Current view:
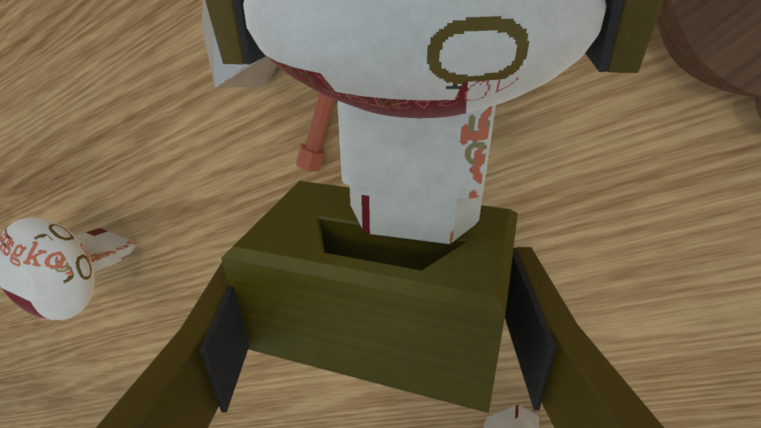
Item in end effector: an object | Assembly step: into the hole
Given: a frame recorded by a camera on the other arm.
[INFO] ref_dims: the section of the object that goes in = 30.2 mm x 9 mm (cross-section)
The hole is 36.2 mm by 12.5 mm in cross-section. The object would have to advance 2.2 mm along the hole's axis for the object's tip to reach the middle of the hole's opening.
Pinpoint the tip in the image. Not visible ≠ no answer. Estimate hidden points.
[409, 227]

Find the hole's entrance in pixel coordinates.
[380, 243]

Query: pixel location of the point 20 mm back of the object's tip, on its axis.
[413, 145]

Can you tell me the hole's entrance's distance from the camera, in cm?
9.8 cm

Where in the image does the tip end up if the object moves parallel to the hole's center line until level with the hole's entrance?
[409, 235]

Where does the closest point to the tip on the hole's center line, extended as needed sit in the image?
[380, 235]

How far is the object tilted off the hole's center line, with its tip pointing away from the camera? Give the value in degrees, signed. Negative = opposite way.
1

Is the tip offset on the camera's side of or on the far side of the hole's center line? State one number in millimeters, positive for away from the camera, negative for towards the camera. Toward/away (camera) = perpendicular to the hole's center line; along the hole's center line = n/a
2.7

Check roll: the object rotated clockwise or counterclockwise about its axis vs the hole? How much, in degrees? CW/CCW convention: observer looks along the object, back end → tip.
6 degrees counterclockwise

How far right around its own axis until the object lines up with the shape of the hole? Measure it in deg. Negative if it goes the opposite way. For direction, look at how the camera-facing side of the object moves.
-6
